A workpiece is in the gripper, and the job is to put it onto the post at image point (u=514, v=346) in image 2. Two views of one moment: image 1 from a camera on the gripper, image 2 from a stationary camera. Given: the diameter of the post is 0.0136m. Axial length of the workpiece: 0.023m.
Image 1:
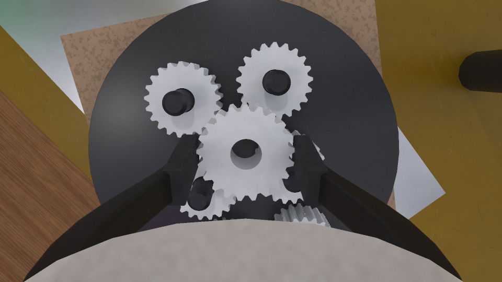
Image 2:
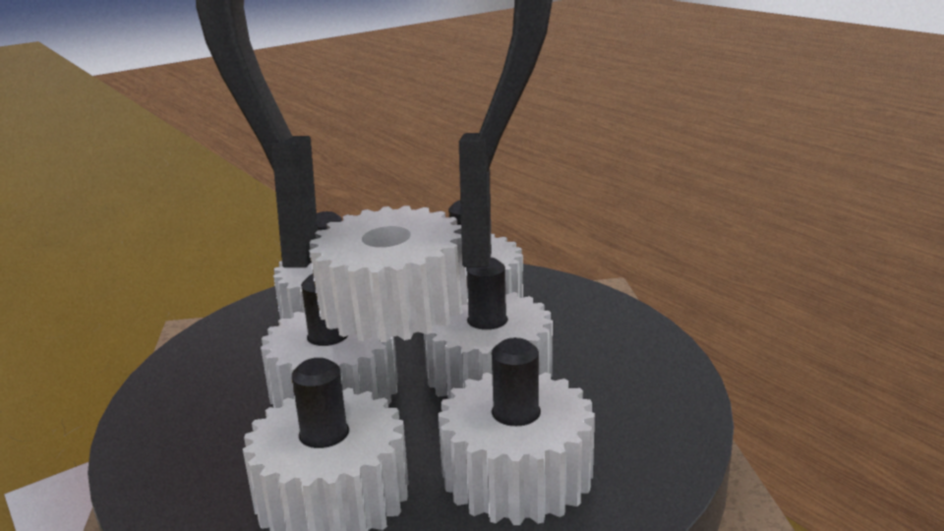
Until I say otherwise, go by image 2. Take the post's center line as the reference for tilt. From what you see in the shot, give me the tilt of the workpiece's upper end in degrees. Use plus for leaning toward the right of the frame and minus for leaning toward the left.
-1.6°

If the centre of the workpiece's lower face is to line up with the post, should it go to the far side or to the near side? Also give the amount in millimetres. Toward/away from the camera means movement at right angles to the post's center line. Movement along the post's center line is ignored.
26 mm to the near side

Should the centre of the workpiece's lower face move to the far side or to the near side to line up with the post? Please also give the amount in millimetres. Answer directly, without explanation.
26 mm to the near side

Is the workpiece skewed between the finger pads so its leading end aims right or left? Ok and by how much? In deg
1.5 deg right

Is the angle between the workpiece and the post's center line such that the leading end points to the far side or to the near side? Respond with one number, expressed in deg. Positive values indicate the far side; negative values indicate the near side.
1.3

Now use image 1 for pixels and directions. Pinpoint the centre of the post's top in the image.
(173, 104)

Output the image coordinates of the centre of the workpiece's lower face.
(245, 144)

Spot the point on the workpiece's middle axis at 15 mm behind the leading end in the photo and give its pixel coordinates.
(245, 150)

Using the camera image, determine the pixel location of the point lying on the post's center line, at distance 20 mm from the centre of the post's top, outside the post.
(163, 107)

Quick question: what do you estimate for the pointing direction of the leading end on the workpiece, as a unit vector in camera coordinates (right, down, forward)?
[-0.04, -0.19, 0.98]

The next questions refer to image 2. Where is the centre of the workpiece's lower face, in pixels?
(394, 302)

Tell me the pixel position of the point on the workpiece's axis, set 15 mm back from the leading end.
(389, 259)

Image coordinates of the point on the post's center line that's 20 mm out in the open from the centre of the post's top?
(513, 283)

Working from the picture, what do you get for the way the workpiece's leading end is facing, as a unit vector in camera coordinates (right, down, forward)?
[0.07, 0.89, 0.45]

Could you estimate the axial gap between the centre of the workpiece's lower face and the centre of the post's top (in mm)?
3

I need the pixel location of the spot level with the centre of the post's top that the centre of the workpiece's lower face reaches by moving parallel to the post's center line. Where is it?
(394, 309)

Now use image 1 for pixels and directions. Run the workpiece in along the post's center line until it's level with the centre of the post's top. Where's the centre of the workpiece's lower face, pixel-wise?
(245, 143)

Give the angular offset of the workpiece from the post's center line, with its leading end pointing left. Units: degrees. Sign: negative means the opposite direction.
1.5

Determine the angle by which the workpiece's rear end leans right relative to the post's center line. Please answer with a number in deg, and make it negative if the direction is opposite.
1.5
